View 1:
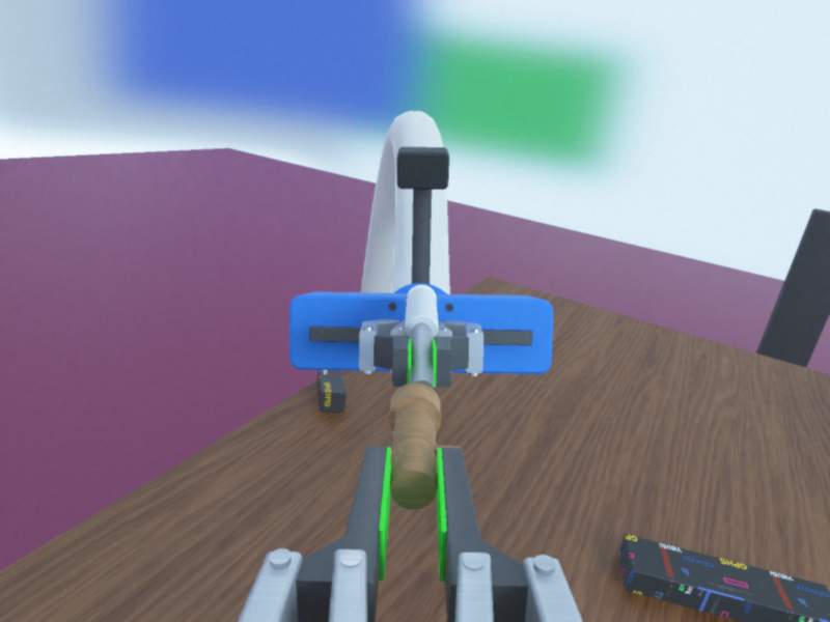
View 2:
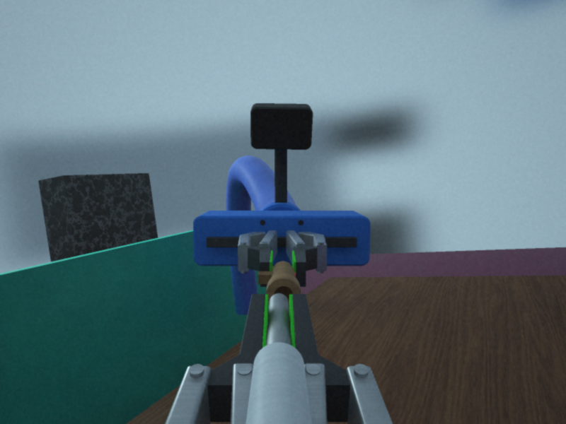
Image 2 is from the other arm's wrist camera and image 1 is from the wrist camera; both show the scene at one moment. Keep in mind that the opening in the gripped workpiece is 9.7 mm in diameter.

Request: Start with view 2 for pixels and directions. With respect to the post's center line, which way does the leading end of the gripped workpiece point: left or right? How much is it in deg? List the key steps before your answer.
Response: Leading end at (283, 295)
30 mm back along its center line: (283, 279)
If it were straight, that would be at (283, 279)
The difference has a component of 0.1 px right
At about 1.73 px/mm, that's 0.1 / 1.73 = 0.1 mm
Its rear end leans asin(0.1 / 30) = 0° that way
Answer: 0 deg

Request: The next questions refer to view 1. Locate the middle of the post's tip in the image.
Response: (421, 391)

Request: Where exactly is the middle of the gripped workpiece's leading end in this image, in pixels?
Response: (415, 405)

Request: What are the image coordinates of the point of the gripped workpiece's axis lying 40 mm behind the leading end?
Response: (413, 470)

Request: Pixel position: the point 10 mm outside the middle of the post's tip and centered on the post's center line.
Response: (421, 403)

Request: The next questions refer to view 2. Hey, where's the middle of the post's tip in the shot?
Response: (278, 302)

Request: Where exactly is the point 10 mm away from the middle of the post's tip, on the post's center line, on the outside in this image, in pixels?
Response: (278, 296)

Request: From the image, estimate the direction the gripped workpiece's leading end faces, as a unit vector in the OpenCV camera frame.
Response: [0.00, 0.09, -1.00]

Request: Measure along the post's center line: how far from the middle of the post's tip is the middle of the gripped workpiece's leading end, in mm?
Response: 11.2 mm

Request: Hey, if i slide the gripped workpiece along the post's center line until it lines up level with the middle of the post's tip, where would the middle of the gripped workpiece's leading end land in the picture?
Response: (283, 302)

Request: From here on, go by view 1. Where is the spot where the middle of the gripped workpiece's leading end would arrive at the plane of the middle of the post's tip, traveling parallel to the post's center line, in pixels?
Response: (415, 391)
